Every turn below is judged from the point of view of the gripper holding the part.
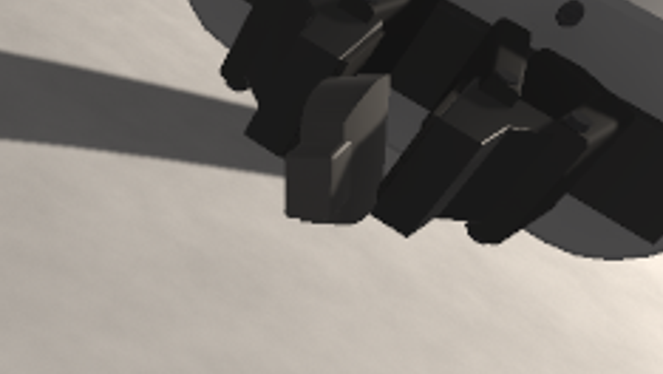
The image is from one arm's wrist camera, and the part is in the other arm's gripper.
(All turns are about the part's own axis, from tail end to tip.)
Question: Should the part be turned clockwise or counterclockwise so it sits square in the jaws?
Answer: counterclockwise
